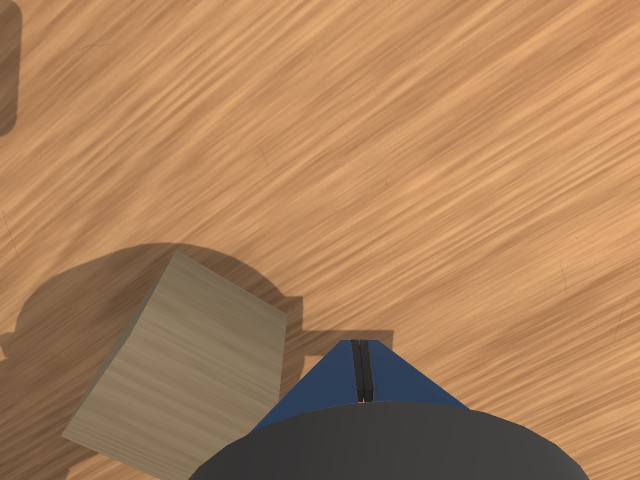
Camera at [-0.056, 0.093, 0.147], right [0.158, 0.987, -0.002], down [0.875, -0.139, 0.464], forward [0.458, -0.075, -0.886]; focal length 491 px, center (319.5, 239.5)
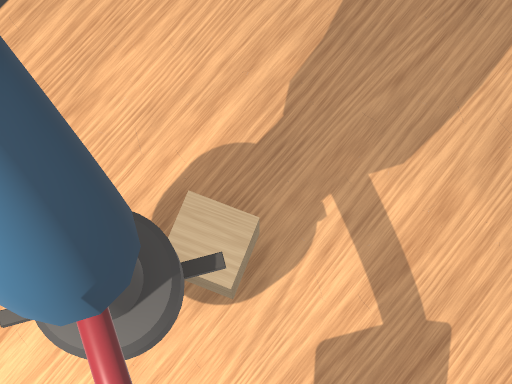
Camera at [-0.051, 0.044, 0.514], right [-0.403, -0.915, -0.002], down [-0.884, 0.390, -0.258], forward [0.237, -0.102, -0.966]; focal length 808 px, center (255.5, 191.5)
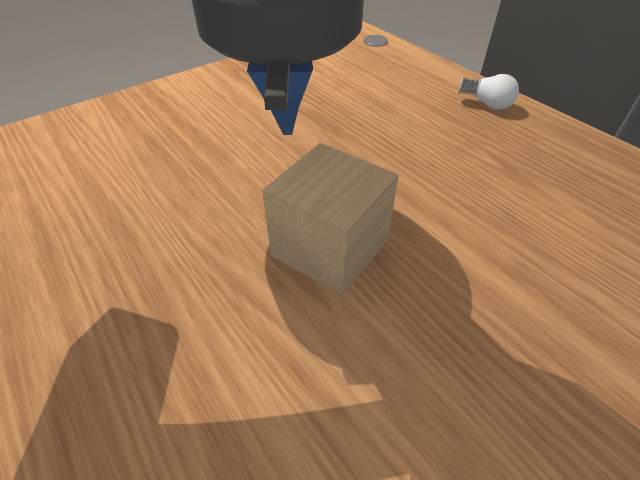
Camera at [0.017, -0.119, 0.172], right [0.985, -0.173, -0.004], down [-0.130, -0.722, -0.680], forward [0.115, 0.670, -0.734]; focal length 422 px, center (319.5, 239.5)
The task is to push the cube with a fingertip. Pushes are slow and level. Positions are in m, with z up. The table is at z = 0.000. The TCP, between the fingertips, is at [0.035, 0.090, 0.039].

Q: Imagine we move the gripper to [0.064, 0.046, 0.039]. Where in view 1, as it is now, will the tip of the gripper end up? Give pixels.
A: [232, 435]

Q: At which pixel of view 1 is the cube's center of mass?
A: [186, 368]

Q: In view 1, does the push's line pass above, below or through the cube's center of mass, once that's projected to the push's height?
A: Below it

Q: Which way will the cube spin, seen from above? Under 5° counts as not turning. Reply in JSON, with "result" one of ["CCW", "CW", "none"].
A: {"result": "CW"}

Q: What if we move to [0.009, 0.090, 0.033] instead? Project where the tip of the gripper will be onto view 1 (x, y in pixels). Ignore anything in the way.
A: [345, 256]

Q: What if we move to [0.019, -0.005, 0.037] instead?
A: [18, 339]
